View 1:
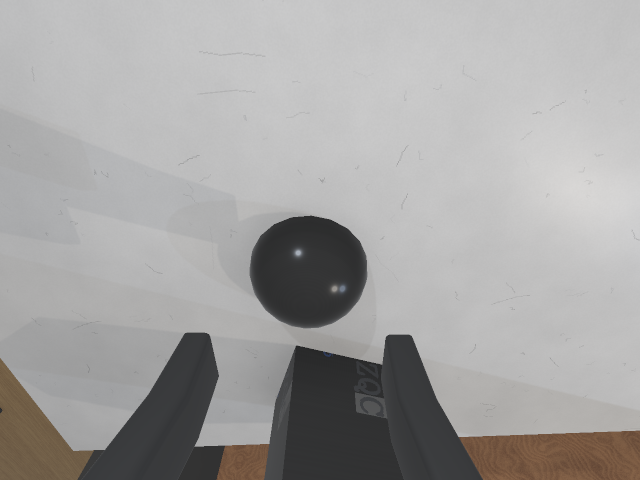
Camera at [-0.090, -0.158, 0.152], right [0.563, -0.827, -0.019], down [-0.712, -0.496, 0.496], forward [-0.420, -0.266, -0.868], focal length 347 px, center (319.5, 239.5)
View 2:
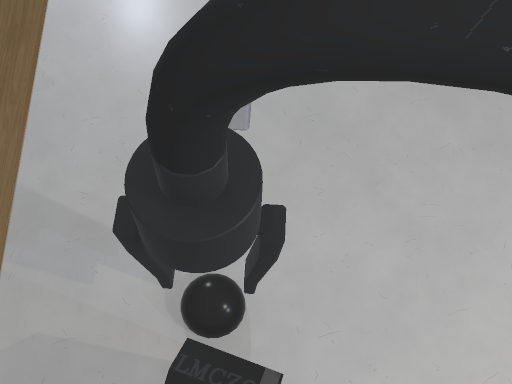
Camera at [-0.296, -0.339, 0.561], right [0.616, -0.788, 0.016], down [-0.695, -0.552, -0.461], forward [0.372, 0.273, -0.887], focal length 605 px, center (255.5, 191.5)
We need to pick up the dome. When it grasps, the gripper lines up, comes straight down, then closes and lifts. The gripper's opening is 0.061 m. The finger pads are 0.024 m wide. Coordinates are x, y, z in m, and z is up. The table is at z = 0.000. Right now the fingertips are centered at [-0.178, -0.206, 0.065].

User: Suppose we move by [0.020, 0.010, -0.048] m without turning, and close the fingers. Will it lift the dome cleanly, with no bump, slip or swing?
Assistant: No.

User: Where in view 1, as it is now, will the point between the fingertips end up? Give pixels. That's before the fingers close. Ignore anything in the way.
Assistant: [310, 238]

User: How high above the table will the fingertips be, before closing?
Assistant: 0.017 m
